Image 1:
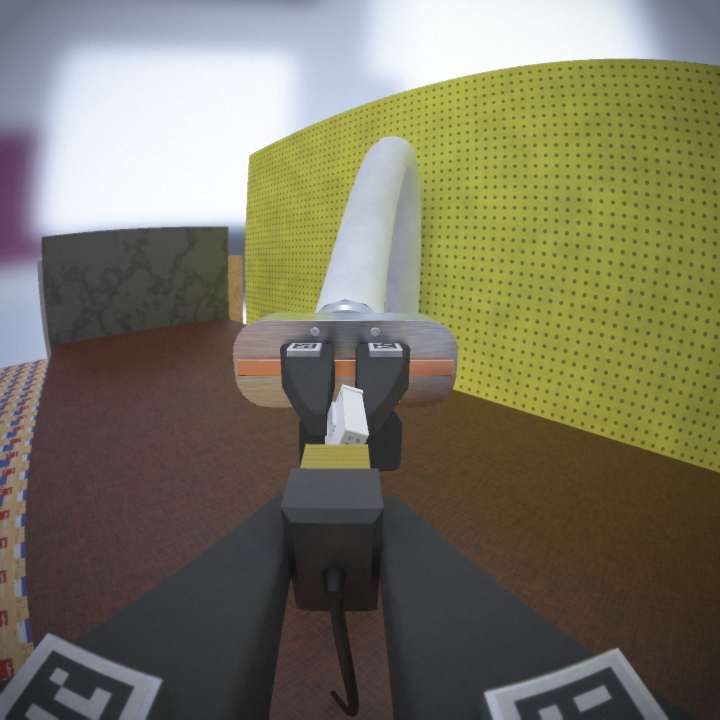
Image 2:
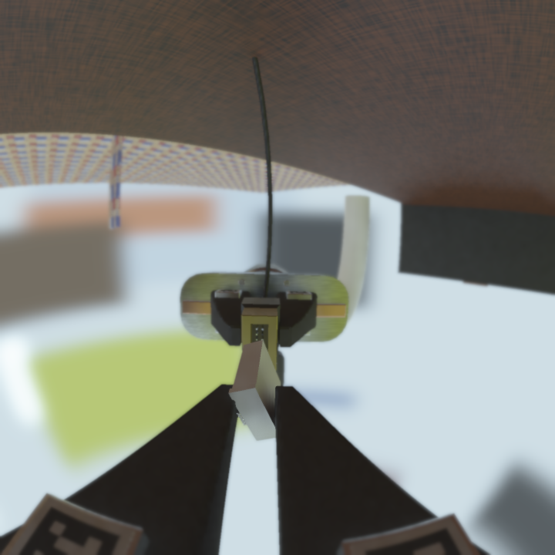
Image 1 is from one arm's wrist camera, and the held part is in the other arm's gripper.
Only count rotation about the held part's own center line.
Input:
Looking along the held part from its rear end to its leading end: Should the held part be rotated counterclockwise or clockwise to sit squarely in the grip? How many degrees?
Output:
clockwise, 20°

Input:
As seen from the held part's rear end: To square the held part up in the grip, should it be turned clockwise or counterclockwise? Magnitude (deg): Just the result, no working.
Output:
clockwise, 20°

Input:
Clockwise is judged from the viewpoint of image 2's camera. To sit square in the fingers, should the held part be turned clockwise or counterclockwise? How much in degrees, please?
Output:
clockwise, 20°
